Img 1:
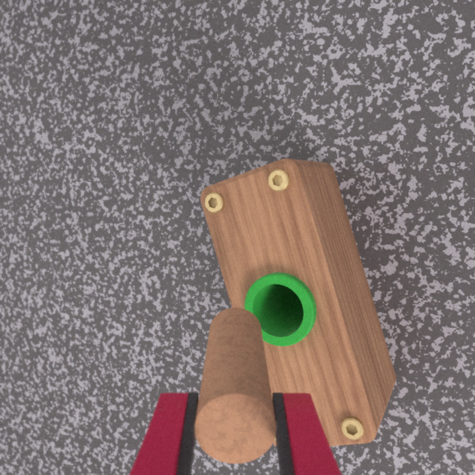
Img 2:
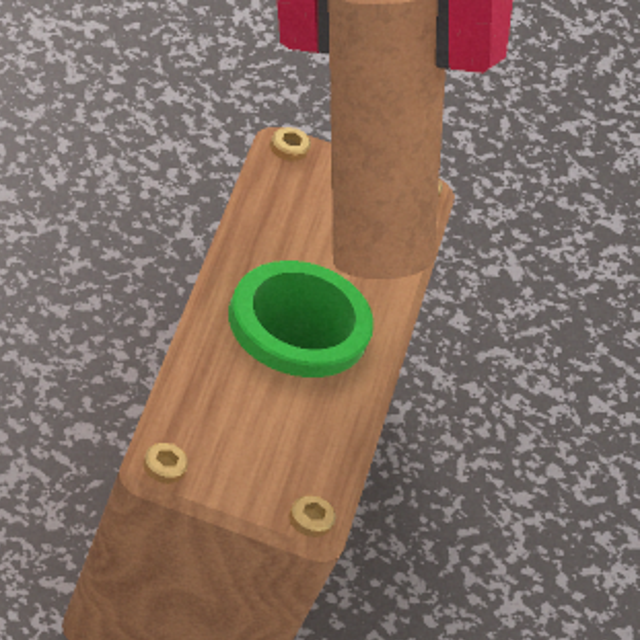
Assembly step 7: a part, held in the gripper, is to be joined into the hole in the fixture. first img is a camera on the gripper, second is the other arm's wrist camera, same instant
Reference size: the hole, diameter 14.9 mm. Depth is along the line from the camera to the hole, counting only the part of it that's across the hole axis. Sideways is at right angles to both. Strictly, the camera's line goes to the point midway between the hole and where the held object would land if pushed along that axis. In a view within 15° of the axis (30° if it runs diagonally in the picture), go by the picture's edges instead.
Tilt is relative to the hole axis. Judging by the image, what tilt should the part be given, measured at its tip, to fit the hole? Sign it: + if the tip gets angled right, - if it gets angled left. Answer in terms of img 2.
-21°
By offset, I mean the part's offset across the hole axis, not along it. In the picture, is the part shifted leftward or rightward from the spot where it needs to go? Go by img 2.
It's shifted rightward.
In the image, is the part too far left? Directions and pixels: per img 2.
No
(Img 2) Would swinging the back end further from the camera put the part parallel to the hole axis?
no
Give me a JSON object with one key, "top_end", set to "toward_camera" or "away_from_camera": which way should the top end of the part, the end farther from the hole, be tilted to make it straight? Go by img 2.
{"top_end": "toward_camera"}
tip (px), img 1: (235, 331)
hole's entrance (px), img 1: (277, 310)
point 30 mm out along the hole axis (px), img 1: (230, 343)
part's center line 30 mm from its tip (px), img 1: (235, 401)
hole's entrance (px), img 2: (304, 310)
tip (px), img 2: (383, 258)
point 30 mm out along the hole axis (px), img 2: (371, 160)
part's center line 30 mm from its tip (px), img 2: (387, 49)
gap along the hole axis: 14 mm
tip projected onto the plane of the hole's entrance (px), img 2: (352, 323)
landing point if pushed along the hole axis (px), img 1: (256, 317)
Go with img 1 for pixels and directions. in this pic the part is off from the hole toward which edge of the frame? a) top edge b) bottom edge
b
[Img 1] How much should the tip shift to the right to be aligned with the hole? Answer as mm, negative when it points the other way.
6
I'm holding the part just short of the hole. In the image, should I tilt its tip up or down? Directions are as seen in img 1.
Down
